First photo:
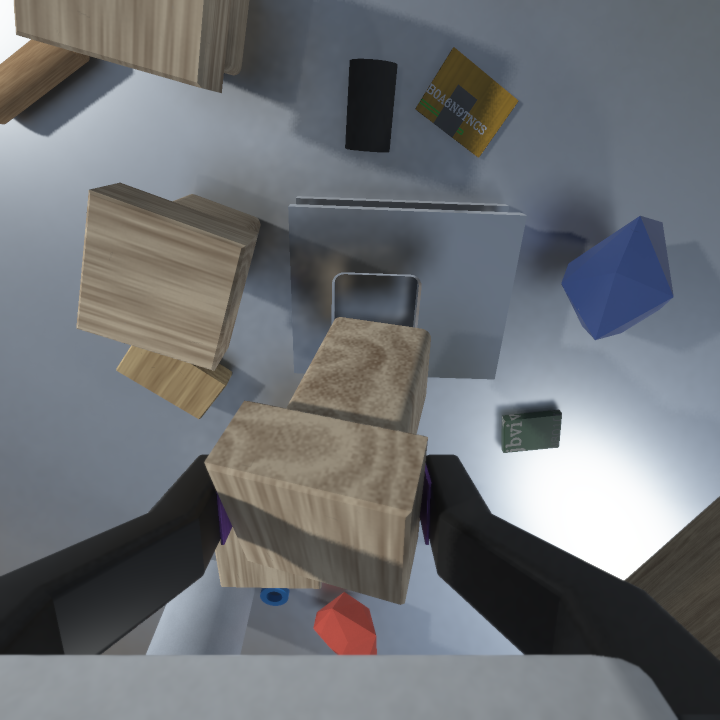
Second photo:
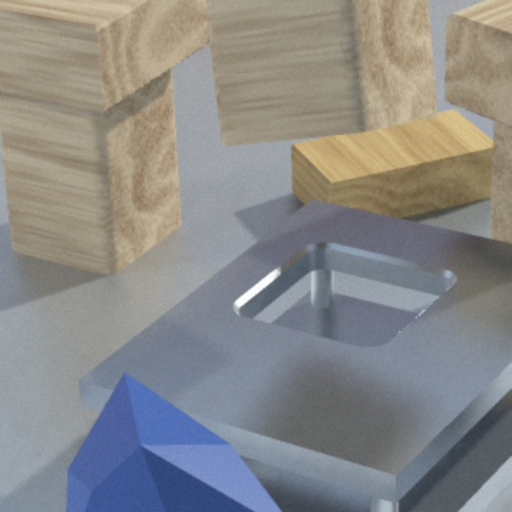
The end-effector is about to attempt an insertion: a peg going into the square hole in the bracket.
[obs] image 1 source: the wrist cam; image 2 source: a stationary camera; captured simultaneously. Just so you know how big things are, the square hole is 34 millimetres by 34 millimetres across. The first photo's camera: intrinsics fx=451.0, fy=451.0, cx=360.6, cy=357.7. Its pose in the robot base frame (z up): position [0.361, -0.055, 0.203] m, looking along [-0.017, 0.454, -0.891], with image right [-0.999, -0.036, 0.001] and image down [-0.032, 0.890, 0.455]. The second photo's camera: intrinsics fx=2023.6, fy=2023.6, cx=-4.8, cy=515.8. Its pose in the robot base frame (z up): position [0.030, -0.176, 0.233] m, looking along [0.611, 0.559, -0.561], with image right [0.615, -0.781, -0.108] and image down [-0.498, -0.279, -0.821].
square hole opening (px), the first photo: (375, 315)
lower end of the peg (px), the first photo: (381, 360)
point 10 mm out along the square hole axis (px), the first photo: (375, 325)
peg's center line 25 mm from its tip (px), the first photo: (361, 413)
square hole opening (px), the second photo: (344, 292)
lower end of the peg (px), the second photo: (330, 130)
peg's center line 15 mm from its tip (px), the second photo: (322, 53)
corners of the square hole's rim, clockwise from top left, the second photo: (230, 310), (315, 241), (458, 274), (376, 348)
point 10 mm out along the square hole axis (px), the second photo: (344, 249)
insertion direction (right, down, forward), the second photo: [0.11, 0.82, 0.56]
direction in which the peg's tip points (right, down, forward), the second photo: [0.14, 0.97, 0.21]
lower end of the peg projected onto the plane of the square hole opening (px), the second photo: (332, 292)
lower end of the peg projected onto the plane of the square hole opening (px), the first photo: (377, 320)

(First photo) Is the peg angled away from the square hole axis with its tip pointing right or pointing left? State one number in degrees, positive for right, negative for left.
17

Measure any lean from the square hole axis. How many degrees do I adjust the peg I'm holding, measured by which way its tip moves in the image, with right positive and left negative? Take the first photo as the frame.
-17°

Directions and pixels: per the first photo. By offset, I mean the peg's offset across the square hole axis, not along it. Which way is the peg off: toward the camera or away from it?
Away from the camera, 2.3 mm.

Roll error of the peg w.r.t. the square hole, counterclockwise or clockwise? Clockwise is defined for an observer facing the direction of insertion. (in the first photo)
counterclockwise

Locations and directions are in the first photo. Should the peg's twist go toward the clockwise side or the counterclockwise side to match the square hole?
clockwise

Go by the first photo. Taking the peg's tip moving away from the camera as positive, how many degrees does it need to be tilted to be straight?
13°

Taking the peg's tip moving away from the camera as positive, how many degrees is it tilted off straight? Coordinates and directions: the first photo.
-13°

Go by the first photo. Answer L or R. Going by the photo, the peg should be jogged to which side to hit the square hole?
L
